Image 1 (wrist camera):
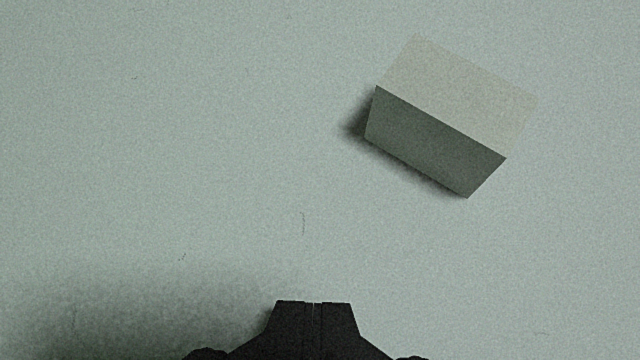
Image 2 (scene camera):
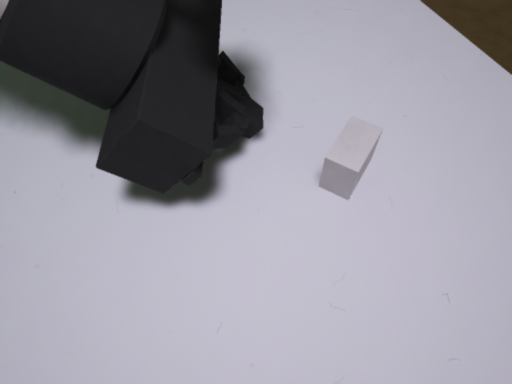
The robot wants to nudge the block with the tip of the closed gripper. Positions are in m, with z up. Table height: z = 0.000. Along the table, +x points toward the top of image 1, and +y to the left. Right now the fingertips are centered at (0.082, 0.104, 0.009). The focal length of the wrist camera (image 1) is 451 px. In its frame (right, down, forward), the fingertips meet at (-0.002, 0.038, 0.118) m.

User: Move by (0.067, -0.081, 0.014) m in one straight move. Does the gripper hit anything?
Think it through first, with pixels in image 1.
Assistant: Path of the gripper's tip: (312, 323) to (593, 79)
Height above the table: 0.009 m to 0.023 m
After 0.054 m, a finger hits the block at (493, 170).
Answer: Yes.
